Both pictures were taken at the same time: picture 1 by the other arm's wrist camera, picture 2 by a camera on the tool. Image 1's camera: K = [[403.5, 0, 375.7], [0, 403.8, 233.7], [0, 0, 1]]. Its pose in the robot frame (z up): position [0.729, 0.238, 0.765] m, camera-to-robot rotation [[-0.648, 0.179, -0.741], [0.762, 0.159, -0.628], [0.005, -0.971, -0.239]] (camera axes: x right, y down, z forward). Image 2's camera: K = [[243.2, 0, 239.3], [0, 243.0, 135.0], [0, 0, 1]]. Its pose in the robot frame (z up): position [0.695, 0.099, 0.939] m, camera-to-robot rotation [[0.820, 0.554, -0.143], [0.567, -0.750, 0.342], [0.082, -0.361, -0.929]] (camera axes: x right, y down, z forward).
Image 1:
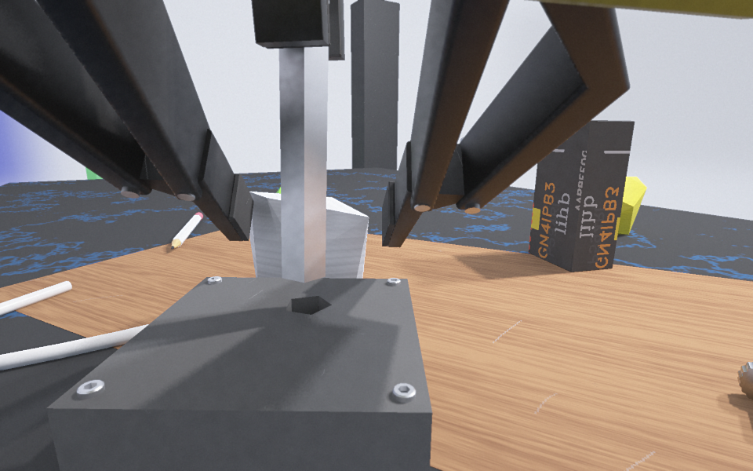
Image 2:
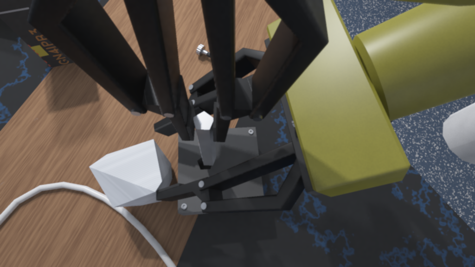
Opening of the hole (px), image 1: [307, 304]

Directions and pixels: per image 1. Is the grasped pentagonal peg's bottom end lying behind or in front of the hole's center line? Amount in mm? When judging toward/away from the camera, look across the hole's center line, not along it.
In front, 3.7 mm
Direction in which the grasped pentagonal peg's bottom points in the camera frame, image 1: [-0.04, 0.97, 0.23]

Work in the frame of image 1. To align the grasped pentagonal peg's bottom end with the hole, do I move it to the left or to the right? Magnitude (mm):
Right, 0.9 mm

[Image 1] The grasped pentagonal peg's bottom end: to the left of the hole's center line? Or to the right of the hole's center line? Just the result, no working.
Left

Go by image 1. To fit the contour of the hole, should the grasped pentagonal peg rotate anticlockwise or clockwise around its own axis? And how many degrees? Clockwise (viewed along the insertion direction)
Anticlockwise, 6°

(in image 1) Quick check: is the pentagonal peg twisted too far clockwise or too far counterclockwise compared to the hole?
clockwise
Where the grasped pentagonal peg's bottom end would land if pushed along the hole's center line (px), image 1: [305, 309]
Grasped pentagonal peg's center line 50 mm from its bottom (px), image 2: [205, 138]
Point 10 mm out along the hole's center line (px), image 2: [204, 159]
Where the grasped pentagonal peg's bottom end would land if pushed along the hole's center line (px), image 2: [209, 162]
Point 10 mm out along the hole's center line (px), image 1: [306, 276]
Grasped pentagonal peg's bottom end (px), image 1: [303, 275]
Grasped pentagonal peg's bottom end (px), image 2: [208, 159]
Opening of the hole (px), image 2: [205, 162]

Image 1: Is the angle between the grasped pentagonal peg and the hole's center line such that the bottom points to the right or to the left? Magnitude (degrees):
Left, 2°

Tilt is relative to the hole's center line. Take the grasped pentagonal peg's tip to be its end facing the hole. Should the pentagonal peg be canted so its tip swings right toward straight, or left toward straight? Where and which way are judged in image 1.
Right
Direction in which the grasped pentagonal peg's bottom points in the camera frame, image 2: [-0.07, 0.39, 0.92]
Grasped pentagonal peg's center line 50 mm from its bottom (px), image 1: [303, 109]
